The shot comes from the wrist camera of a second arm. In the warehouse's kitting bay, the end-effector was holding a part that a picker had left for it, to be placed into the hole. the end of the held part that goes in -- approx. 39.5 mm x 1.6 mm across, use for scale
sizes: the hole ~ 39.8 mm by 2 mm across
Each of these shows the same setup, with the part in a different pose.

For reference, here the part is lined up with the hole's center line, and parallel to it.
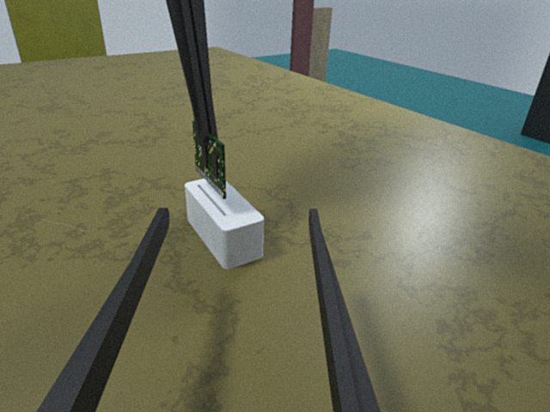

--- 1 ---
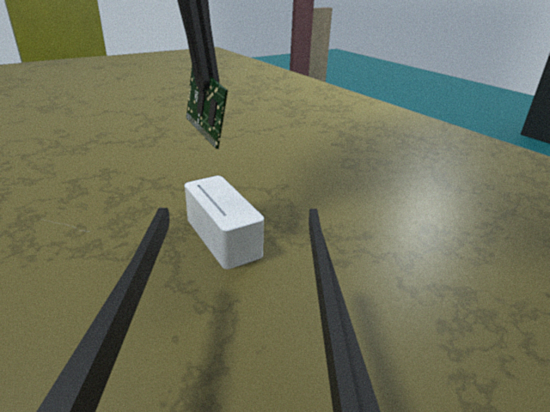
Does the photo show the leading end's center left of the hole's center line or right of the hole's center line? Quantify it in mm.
left, 3.1 mm
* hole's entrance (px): (210, 199)

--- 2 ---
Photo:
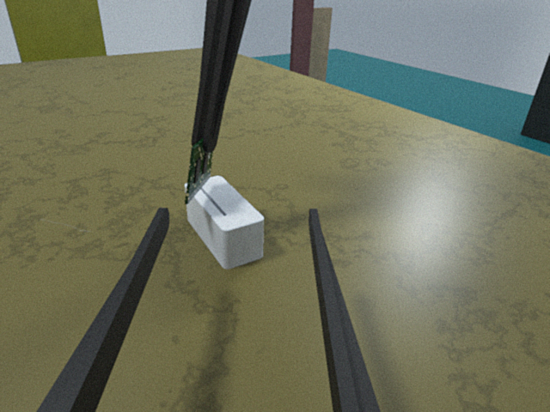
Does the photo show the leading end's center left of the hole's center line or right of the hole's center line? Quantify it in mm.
left, 6.8 mm
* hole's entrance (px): (210, 199)

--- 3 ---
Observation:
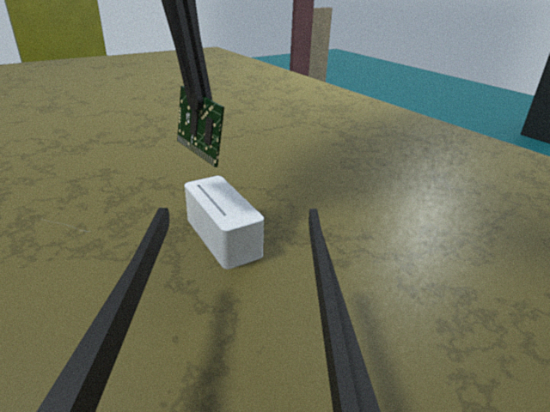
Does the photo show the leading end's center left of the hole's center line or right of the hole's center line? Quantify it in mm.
left, 6.4 mm
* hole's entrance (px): (210, 199)

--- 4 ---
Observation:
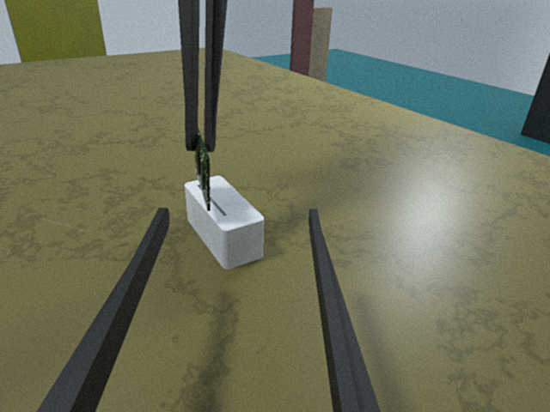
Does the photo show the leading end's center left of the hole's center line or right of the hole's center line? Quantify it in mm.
left, 4.4 mm
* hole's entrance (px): (210, 199)

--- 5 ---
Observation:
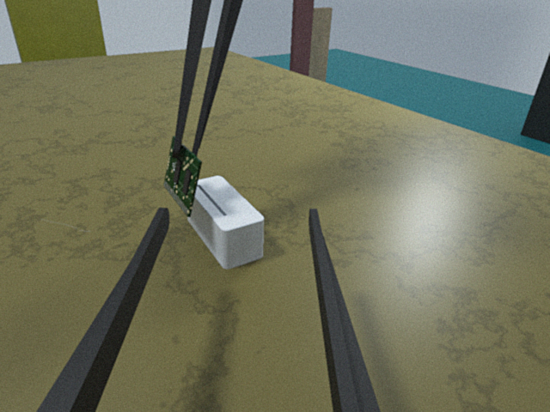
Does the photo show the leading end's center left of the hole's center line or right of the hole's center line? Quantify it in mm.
left, 19.3 mm
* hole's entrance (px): (210, 199)

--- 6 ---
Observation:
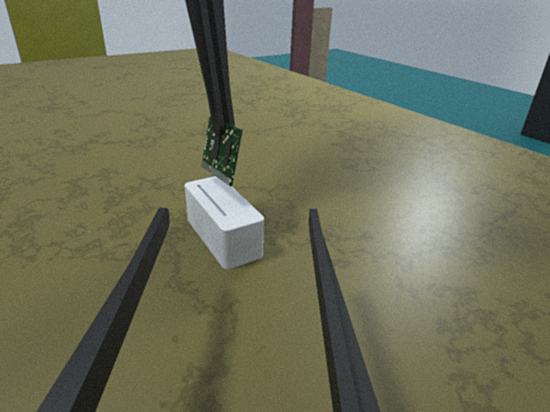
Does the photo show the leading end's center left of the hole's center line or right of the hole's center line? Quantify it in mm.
right, 3.4 mm
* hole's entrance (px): (210, 199)

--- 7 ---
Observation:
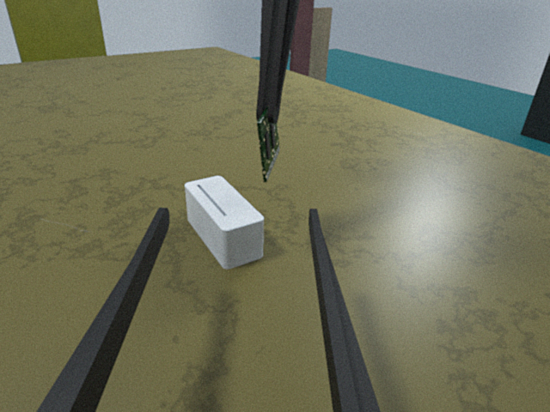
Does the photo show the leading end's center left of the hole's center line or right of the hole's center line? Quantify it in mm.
right, 34.0 mm
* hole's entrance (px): (210, 199)
